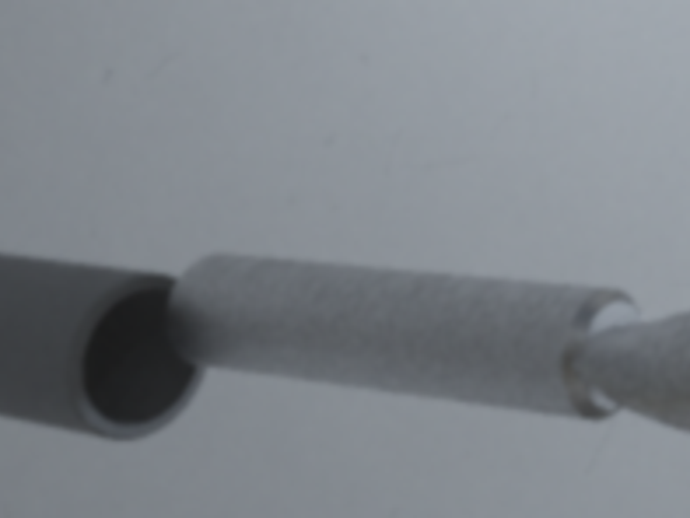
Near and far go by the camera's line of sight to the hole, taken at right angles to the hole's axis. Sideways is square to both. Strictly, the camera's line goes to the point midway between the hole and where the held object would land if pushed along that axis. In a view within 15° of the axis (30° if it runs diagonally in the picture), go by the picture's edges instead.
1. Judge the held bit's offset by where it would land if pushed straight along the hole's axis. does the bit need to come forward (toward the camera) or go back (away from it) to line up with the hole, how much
forward, 5.0 mm

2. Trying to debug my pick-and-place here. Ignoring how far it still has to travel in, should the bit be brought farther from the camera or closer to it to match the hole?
Closer

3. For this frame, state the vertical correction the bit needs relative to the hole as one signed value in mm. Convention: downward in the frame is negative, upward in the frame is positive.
-5.8 mm

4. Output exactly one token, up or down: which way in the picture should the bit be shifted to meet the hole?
down

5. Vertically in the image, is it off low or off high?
High
